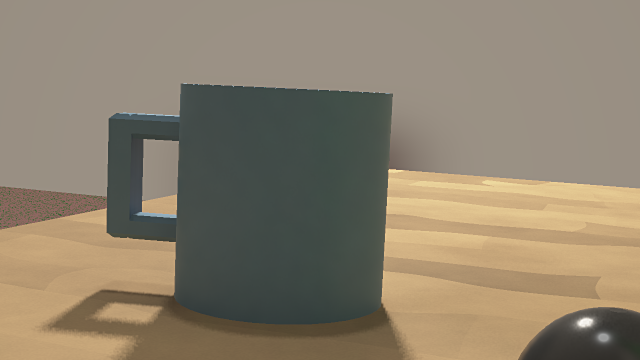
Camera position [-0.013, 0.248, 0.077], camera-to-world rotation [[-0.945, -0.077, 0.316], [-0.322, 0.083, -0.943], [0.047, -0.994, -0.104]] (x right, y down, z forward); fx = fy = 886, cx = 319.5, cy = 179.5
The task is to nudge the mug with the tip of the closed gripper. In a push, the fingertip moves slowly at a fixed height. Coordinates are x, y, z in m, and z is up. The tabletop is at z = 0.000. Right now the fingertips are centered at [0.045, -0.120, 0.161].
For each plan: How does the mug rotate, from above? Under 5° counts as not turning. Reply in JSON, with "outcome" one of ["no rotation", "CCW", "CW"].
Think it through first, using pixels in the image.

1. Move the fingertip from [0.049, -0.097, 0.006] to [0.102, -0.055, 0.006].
Center of mass: [266, 209]
Path: [445, 272] to [281, 277]
The line of the push goes through the center of mass.
That leaves almost no lever to turn it.
Answer: {"outcome": "no rotation"}
